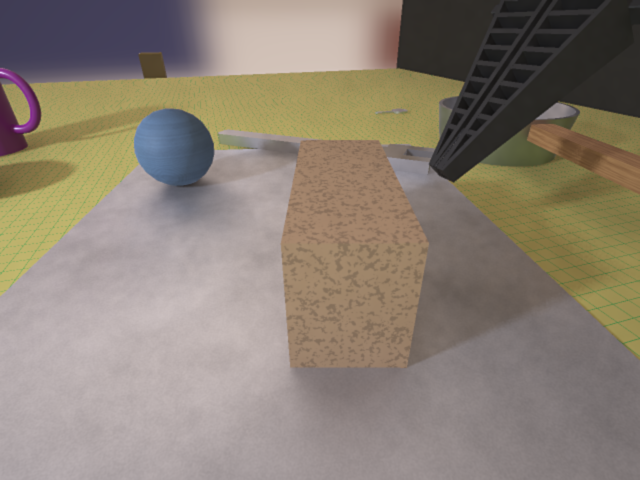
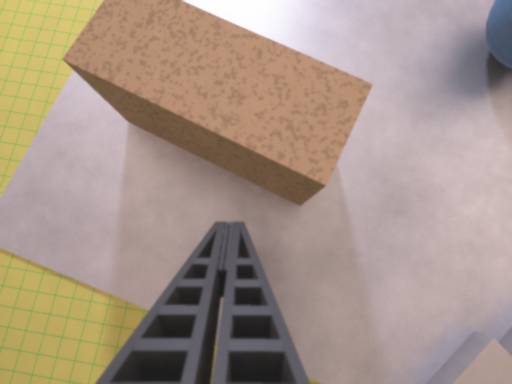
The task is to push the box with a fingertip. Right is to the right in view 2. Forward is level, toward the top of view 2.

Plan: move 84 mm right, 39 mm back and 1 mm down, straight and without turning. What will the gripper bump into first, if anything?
Nothing
